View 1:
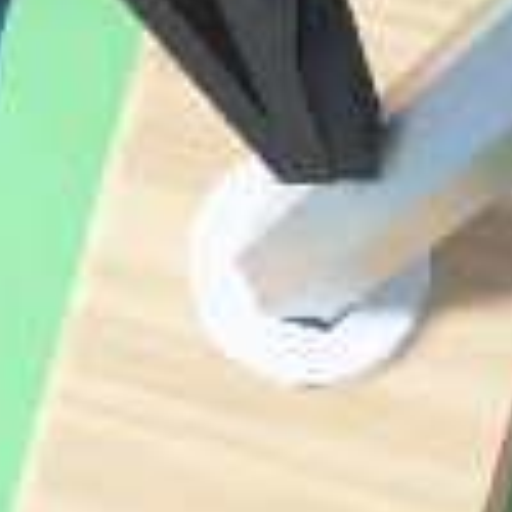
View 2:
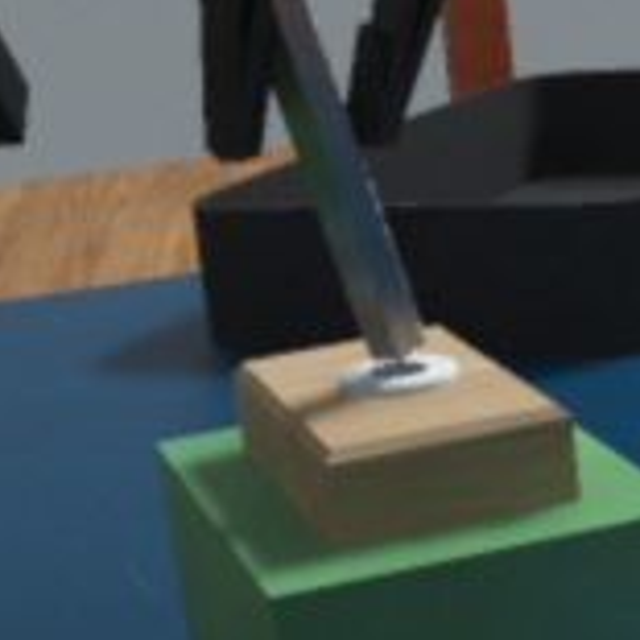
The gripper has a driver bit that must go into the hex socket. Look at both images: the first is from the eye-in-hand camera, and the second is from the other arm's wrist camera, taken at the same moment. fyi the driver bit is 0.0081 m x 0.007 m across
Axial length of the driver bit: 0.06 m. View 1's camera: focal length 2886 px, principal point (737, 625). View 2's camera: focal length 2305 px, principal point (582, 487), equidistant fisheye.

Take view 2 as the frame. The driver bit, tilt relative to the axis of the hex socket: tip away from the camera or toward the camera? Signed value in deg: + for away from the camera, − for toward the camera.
19

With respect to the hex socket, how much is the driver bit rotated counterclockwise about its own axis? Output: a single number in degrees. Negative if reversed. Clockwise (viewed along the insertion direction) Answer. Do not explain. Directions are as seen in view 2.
17

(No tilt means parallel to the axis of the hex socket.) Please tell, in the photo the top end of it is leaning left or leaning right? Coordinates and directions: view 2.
left

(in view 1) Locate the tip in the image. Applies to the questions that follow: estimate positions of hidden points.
(295, 263)

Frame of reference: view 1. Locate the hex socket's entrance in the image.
(309, 264)

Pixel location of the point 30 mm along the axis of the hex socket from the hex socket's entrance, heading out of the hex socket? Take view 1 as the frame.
(275, 238)

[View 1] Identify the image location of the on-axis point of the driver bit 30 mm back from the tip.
(448, 137)

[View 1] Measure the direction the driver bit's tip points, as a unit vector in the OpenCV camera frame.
[-0.40, 0.10, 0.91]

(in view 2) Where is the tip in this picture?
(397, 346)

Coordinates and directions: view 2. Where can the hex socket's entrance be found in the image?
(396, 370)

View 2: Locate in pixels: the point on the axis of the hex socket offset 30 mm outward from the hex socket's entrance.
(367, 131)

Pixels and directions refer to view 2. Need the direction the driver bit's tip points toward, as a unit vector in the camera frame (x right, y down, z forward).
[0.24, 0.76, 0.60]

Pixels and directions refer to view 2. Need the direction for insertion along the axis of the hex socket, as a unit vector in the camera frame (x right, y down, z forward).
[0.10, 0.95, 0.31]

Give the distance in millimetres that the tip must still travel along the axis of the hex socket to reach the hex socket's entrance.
2.9 mm

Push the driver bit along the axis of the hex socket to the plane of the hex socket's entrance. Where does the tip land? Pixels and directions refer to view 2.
(400, 368)

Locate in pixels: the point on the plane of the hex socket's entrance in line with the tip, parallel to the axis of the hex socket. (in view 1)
(298, 265)
